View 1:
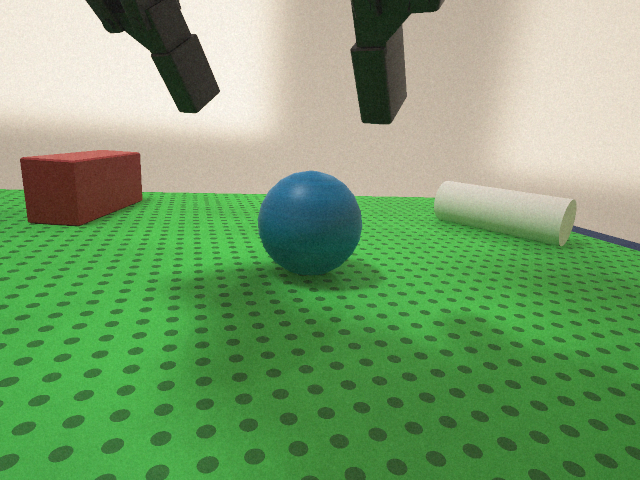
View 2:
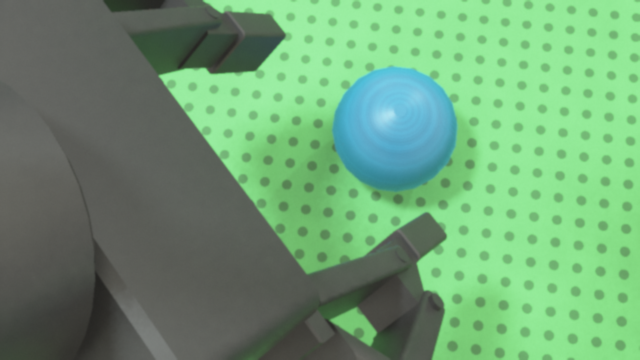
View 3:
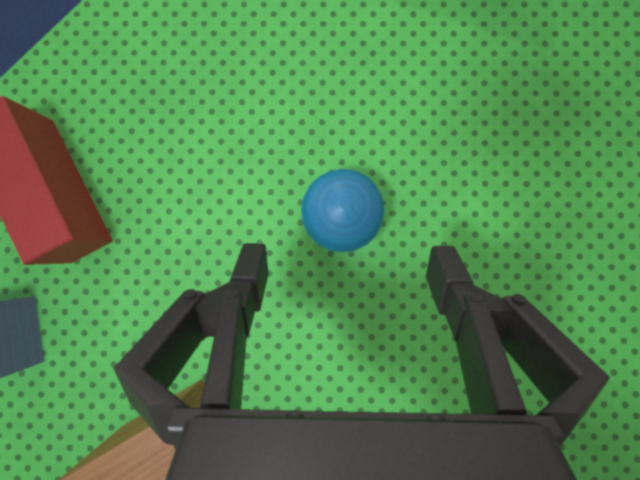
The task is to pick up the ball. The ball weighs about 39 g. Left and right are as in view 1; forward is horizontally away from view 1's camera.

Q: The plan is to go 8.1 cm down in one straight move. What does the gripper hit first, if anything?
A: The table
